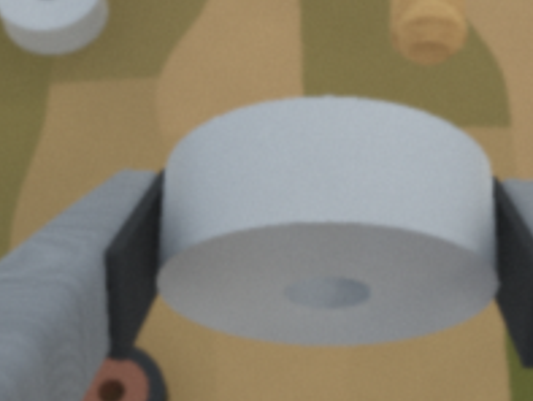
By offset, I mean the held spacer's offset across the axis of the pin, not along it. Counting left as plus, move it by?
-11.9 mm

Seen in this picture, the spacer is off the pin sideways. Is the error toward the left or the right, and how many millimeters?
Toward the left, 11.9 mm

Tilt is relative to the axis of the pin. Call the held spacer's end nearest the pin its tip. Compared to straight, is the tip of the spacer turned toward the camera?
No
